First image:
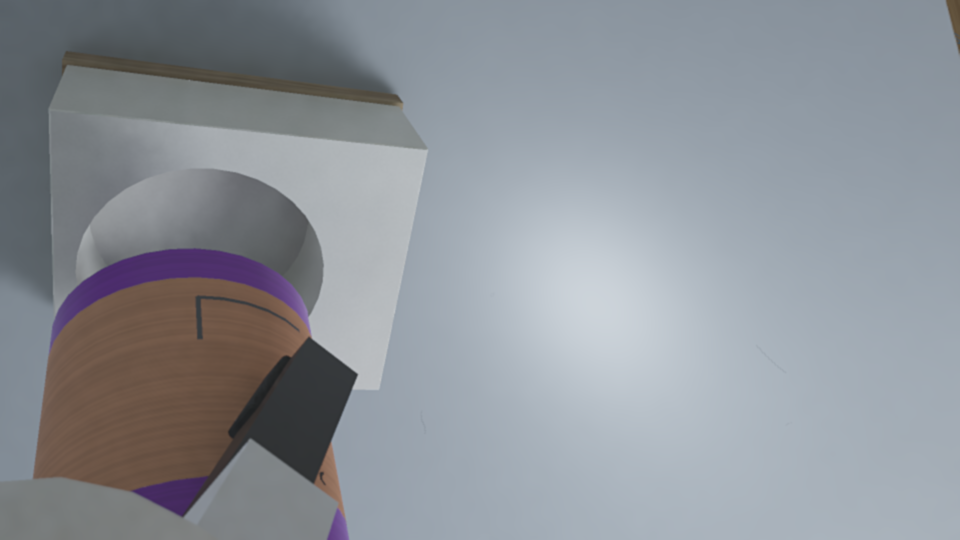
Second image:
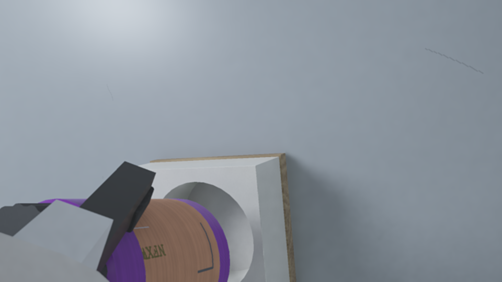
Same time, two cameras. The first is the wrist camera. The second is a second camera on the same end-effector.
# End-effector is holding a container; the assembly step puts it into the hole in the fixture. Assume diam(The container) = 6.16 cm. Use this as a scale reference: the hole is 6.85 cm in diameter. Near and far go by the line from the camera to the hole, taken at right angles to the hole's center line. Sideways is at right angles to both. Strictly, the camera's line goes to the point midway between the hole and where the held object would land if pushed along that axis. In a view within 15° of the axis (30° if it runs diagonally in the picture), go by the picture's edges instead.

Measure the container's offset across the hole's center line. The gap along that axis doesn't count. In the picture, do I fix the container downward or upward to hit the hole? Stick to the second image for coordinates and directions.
Fix it upward in the picture.
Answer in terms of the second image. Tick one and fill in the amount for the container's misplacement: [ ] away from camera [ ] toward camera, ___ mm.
Toward camera, 4 mm
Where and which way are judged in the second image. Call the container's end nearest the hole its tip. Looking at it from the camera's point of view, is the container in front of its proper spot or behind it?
front
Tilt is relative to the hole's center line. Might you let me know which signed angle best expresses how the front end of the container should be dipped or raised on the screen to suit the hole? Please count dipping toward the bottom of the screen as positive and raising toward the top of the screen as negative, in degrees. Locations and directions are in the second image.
-12°
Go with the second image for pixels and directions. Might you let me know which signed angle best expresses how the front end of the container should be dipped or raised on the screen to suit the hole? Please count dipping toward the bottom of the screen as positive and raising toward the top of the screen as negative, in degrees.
-12°
